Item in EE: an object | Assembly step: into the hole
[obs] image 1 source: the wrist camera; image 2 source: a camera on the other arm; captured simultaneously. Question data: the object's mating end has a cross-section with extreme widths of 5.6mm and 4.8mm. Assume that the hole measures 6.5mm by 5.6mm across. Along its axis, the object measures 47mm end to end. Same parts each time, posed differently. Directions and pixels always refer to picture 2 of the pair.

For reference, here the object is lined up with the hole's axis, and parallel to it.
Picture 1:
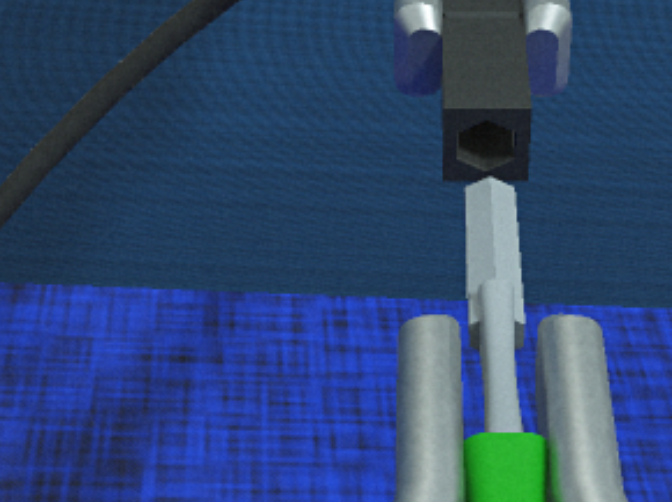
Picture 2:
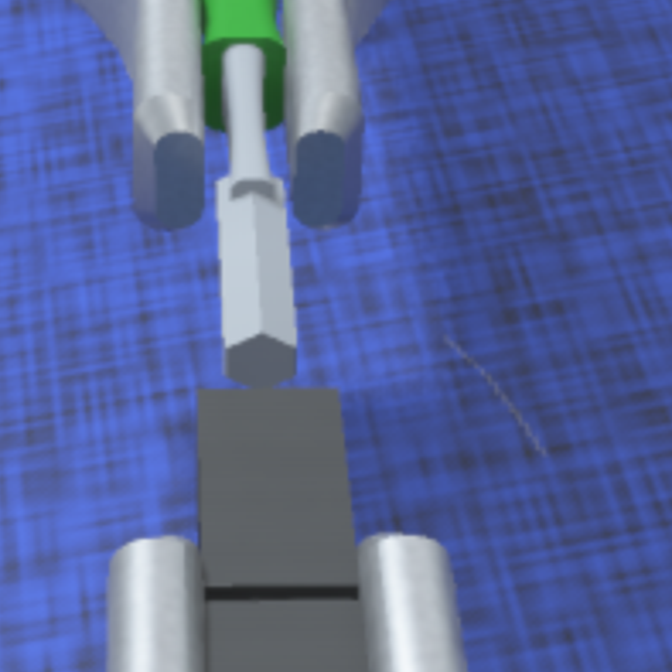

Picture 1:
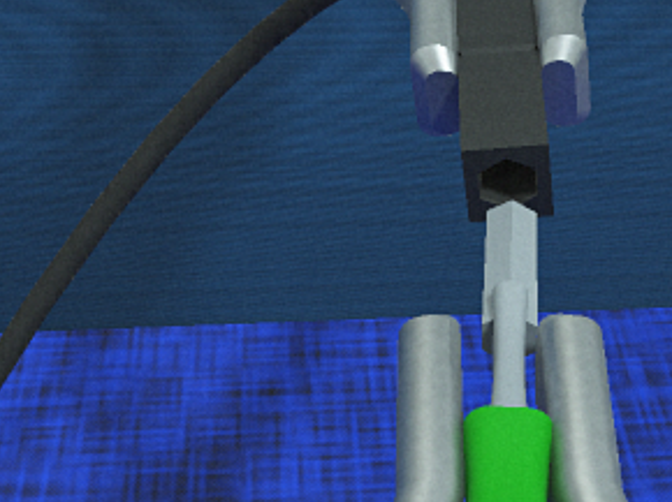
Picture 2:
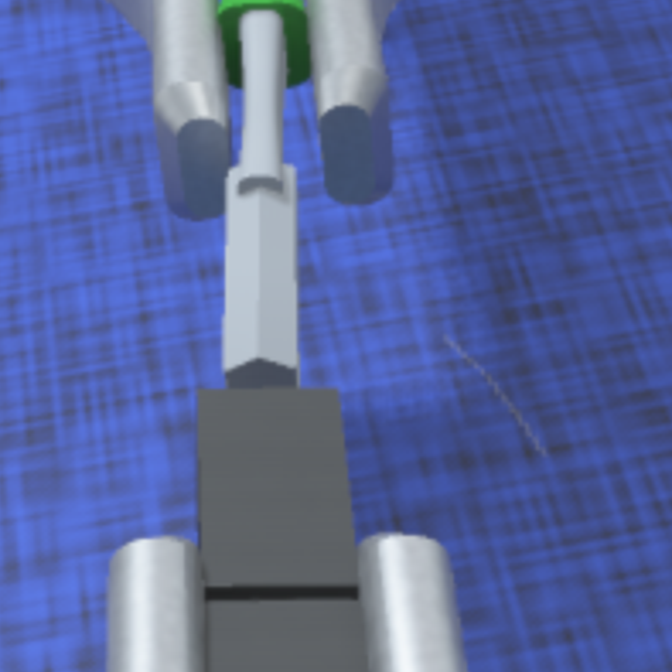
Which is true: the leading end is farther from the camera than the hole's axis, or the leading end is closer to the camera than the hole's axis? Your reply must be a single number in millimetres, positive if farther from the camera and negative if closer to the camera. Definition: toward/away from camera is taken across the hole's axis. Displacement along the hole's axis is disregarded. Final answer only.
-0.1
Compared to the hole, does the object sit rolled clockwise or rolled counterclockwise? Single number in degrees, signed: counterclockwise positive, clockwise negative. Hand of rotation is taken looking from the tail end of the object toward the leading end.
-6.2
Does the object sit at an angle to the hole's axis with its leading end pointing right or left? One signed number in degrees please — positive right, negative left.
-3.3
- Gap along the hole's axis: 5.7 mm
